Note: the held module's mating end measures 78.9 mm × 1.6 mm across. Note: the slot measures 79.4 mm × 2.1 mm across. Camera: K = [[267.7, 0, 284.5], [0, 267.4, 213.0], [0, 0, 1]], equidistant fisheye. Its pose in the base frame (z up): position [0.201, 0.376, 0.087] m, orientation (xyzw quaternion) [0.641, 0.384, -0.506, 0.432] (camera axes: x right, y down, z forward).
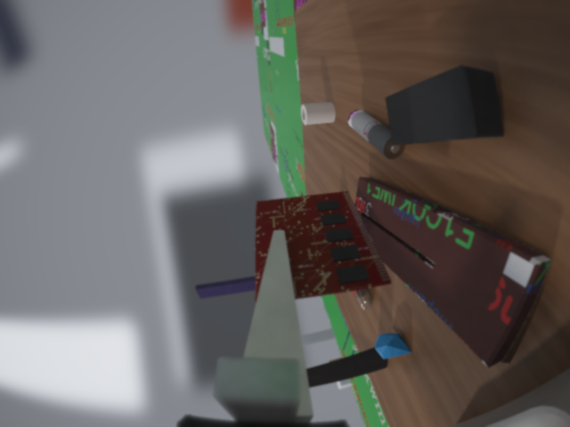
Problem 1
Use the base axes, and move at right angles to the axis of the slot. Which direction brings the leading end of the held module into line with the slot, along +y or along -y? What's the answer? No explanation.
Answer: +y

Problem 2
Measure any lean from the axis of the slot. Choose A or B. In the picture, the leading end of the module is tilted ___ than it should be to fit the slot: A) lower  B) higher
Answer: B

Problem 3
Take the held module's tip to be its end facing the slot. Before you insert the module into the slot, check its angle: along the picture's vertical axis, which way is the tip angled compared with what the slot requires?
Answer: Up

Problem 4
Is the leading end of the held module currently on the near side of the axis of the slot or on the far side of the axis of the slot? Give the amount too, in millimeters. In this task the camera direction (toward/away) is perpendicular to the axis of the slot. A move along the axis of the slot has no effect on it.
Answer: 5.9 mm to the far side

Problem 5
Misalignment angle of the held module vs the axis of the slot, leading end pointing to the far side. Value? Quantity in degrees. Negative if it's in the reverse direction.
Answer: -10

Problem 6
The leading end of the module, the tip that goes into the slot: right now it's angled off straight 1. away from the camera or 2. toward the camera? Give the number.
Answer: 2

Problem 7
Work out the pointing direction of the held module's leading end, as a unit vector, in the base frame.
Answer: [0.08, 0.08, -0.99]

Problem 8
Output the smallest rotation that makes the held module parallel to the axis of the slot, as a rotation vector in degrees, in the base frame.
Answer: [-12, -5, -1]

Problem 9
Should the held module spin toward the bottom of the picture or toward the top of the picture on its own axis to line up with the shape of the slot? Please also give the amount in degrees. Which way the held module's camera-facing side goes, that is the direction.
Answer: 19° up
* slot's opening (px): (390, 234)
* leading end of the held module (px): (366, 228)
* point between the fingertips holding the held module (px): (279, 234)
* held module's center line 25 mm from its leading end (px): (322, 234)
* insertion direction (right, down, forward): [0.98, 0.04, 0.18]
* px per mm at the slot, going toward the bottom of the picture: 1.8
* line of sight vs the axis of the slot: 57°
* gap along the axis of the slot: 12.5 mm
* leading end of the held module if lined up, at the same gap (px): (371, 233)
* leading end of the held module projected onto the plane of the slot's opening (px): (385, 229)
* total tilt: 13°
